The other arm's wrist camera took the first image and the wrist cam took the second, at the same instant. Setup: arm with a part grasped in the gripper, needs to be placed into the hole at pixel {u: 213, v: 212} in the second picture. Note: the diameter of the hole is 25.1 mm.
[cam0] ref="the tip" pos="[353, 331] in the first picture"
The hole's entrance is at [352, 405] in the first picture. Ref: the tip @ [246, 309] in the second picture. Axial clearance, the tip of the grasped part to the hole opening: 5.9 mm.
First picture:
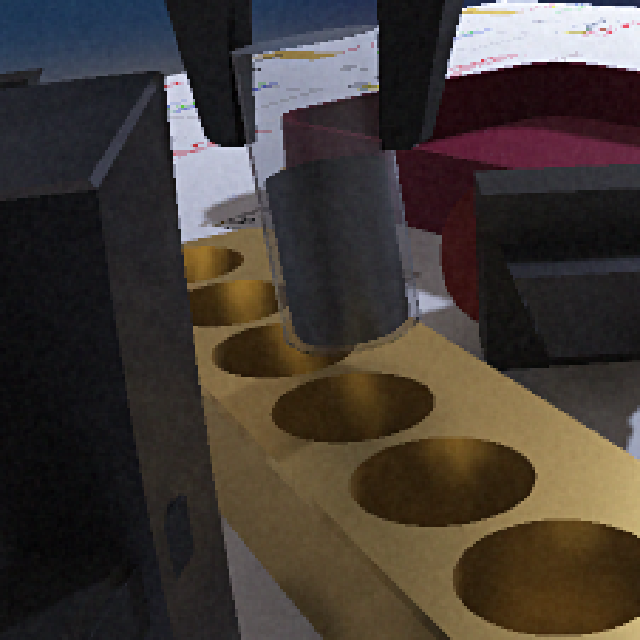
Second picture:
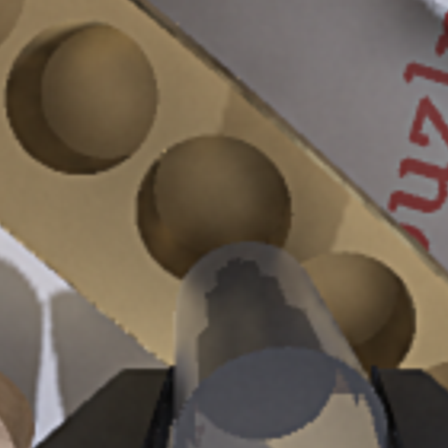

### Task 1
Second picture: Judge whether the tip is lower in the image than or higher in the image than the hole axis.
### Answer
lower

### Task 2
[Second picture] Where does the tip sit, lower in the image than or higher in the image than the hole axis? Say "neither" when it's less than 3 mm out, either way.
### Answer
lower

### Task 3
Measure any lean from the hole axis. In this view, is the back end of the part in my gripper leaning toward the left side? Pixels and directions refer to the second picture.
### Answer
No

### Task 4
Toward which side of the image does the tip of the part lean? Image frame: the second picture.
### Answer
Left
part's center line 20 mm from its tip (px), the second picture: [258, 354]
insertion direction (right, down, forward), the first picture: [0.00, 0.90, 0.44]
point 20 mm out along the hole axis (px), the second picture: [202, 240]
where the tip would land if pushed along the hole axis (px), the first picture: [356, 365]
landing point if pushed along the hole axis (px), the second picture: [247, 298]

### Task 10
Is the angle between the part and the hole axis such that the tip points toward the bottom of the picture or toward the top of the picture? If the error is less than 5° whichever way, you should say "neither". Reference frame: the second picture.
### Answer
neither
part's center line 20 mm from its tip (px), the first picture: [332, 212]
